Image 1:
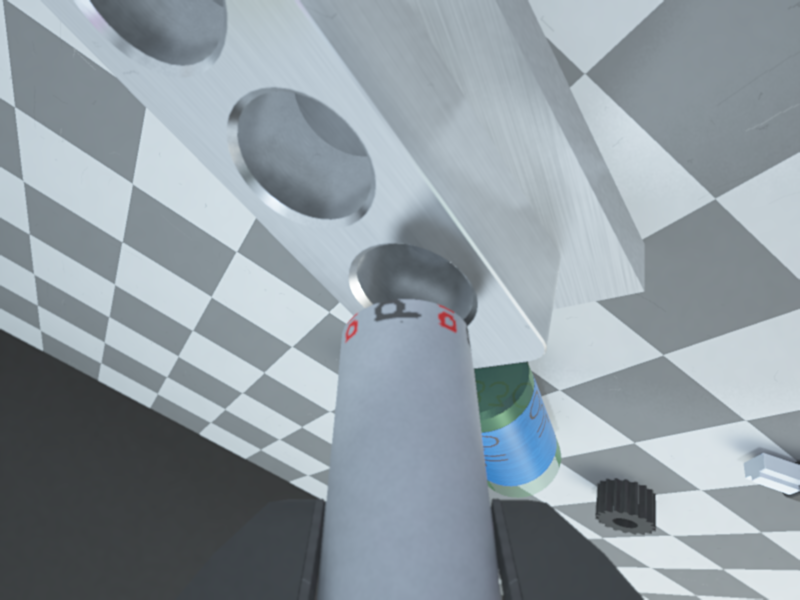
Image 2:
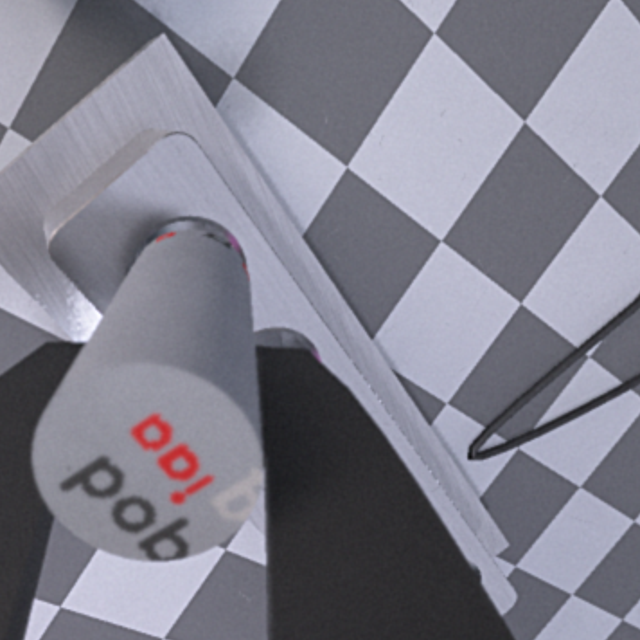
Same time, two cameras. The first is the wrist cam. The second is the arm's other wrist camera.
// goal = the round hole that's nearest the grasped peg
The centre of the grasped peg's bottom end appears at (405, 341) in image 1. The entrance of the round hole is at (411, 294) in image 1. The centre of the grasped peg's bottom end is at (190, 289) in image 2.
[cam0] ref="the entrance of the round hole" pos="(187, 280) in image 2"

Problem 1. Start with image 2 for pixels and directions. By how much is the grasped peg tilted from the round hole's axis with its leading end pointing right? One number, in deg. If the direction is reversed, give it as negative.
18.2
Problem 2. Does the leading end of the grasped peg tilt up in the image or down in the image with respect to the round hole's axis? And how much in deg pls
Up, 1.4°
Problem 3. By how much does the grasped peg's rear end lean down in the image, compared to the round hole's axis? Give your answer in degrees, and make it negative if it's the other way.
1.4
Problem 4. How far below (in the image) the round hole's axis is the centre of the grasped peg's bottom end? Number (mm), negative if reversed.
-1.0
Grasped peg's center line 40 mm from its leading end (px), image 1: (408, 543)
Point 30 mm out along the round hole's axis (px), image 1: (365, 407)
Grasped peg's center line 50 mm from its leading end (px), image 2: (167, 385)
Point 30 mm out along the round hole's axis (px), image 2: (223, 316)
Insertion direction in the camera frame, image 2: [-0.25, -0.36, 0.90]
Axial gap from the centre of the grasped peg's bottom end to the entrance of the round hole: 12.3 mm
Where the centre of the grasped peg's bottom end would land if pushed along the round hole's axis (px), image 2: (177, 276)
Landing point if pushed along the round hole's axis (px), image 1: (421, 299)
